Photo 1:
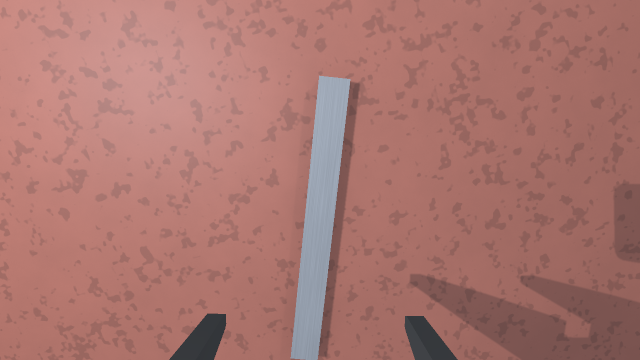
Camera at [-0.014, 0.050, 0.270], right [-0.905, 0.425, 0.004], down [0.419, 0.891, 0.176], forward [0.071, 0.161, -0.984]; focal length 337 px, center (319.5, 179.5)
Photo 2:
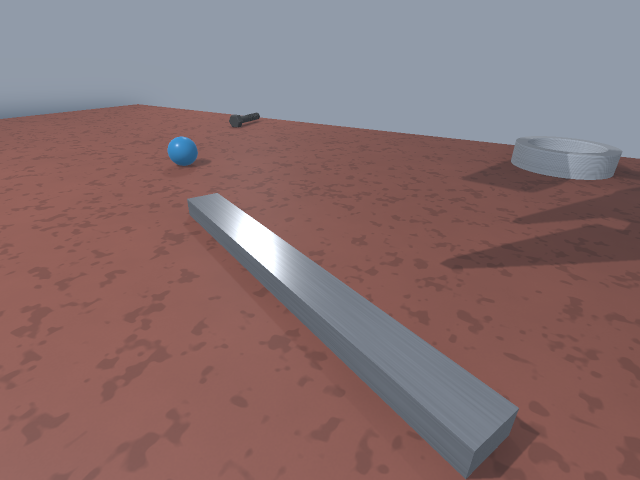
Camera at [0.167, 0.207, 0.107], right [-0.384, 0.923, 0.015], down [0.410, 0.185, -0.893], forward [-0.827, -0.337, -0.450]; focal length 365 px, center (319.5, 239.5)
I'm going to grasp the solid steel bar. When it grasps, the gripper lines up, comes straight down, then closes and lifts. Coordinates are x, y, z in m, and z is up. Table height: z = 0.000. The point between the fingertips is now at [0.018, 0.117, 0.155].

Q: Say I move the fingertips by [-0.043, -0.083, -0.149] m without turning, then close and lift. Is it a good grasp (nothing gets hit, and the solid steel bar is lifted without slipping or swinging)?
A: No
